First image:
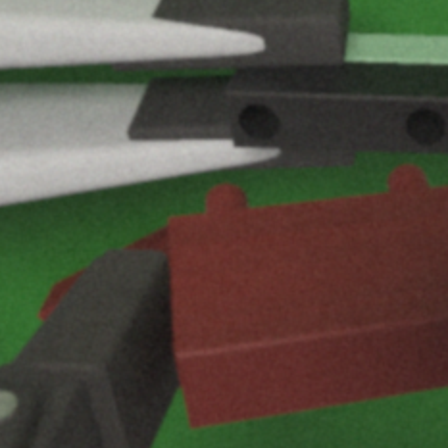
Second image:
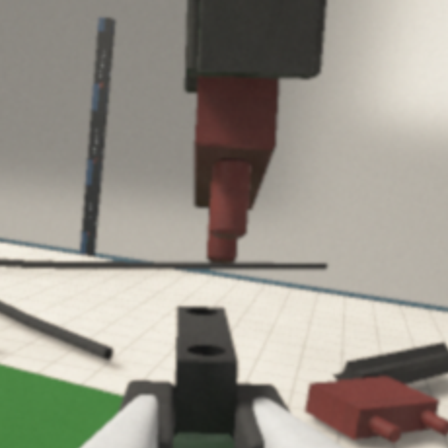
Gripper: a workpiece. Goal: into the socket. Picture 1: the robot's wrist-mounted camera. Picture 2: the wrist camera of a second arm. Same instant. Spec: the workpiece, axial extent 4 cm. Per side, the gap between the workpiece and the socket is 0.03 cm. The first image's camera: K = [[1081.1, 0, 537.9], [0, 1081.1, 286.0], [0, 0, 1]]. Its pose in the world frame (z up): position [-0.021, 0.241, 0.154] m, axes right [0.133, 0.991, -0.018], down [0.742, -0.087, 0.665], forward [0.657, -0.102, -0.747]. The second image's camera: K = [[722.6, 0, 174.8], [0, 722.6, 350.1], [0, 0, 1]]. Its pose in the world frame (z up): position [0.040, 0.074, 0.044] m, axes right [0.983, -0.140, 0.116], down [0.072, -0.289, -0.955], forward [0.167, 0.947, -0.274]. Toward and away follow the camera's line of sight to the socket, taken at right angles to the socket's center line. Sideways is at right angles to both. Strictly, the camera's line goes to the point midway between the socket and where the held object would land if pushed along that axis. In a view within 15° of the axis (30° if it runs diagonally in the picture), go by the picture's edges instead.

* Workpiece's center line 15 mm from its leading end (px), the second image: [229, 163]
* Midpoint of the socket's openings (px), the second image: [203, 329]
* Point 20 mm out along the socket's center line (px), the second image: [208, 215]
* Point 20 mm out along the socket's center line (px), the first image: [316, 192]
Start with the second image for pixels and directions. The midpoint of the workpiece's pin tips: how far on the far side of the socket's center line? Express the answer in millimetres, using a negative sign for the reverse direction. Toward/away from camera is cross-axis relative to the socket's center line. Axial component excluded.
-1
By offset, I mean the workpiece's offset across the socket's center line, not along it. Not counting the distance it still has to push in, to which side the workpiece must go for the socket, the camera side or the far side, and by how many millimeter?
To the far side, 1 mm.
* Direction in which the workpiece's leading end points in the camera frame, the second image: [-0.06, 1.00, -0.02]
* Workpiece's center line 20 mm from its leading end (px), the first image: [337, 269]
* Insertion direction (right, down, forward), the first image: [0.04, -0.60, 0.80]
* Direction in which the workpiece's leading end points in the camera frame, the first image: [-0.28, -0.60, 0.75]
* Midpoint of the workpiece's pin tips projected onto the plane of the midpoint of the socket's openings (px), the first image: [336, 140]
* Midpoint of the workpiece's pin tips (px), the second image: [224, 250]
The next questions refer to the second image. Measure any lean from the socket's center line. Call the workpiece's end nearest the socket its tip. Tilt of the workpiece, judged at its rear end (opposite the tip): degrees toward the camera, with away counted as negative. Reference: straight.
-19°
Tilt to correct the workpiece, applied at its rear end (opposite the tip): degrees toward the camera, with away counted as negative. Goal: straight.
19°
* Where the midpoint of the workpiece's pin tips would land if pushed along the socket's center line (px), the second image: [220, 331]
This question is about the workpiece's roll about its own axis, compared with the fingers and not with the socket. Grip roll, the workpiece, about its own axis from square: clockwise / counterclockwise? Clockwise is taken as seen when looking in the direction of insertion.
Clockwise
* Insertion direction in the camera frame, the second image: [-0.03, 0.96, 0.29]
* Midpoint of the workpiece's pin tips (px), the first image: [317, 188]
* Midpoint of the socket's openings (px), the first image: [342, 124]
